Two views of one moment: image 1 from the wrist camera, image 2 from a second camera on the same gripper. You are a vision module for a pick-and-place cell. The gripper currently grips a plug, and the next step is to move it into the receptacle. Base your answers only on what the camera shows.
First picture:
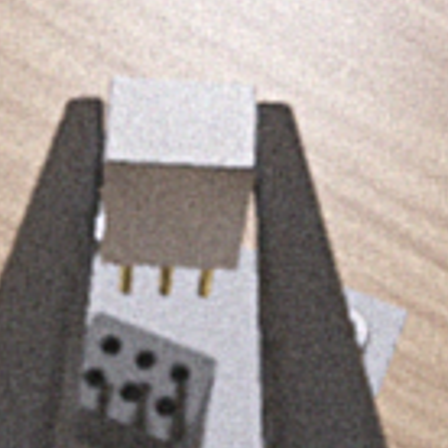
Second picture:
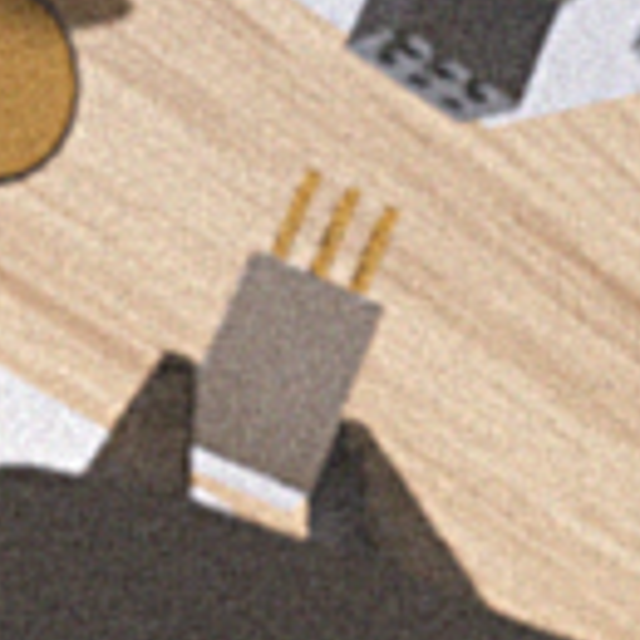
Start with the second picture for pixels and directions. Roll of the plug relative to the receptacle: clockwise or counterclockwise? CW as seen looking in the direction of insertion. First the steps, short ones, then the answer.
Across its tip, its midline runs from (305, 176) to (394, 216)
Matched to the receptacle, that would run from (312, 172) to (387, 219)
So it's rolled about 22° counterclockwise
Answer: counterclockwise
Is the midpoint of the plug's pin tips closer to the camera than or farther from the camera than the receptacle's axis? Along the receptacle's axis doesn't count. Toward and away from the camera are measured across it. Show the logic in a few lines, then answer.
The second picture: tip at (350, 196), receptacle at (431, 78)
The first picture: tip at (165, 272), receptacle at (137, 376)
Let g be the gap along the axis, d the offset away from the second picture's camera, and s the offset to the right in the second picture
s ≈ -2.4 mm
In the second picture it looks 11.2 mm out along the axis: 0.92 g + 0.39 d = 11.2
In the first picture it looks 9.3 mm out along the axis: 0.4 g + 0.91 d - 0.12 s = 9.3
Solving: g = 9.8 mm, d = 5.6 mm
Answer: farther
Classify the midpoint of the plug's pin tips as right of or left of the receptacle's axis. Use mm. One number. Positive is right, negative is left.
-2.4
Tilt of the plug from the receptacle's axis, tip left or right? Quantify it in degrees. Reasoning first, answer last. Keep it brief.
Tip at (350, 196)
20 mm back along its center line: (257, 416)
If it were straight, that would be at (257, 416)
The difference has a component of 0.0 px left
At about 12.59 px/mm, that's 0.0 / 12.59 = 0.0 mm
Its tail end leans asin(0.0 / 20) = 0° that way
Answer: 0°
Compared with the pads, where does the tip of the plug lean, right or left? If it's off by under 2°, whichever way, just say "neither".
right
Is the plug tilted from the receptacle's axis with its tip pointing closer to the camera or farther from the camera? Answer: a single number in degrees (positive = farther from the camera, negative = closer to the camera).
0
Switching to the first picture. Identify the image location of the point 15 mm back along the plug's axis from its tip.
(174, 188)
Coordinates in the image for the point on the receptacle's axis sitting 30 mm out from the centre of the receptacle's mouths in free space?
(152, 218)
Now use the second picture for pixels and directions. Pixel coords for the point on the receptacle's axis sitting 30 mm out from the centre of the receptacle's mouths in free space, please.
(291, 414)
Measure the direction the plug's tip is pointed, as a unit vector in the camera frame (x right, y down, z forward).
[0.38, -0.90, 0.22]
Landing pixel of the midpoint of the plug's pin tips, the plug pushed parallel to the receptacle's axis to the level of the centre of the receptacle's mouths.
(393, 91)
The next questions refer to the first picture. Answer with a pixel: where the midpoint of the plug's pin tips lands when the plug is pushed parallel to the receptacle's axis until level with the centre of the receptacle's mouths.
(159, 320)
